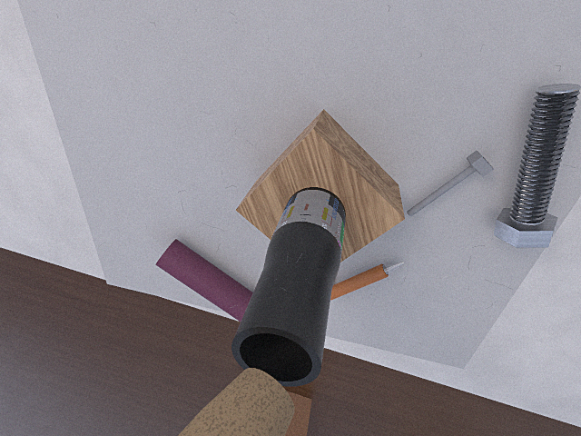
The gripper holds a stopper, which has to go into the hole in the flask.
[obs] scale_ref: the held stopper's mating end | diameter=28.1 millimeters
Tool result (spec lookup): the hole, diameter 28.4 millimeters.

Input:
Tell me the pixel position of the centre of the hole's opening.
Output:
(275, 358)

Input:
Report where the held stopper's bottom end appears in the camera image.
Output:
(267, 393)

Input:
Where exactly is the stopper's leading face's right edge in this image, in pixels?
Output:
(294, 413)

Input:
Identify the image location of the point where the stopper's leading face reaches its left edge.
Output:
(242, 373)

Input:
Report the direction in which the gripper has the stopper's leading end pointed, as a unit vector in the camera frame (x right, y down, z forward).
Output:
[0.53, -0.42, 0.73]

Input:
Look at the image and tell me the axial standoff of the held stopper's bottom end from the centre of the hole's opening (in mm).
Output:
10.3

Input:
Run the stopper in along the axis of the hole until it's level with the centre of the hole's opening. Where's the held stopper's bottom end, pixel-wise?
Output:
(274, 367)

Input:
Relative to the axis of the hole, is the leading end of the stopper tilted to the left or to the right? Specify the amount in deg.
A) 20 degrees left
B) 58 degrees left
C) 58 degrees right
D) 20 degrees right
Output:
D

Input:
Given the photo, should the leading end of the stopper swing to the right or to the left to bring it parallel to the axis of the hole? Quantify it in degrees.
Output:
20 degrees left

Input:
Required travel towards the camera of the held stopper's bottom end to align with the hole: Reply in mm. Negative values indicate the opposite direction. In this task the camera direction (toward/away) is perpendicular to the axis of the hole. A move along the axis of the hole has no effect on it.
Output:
5.6
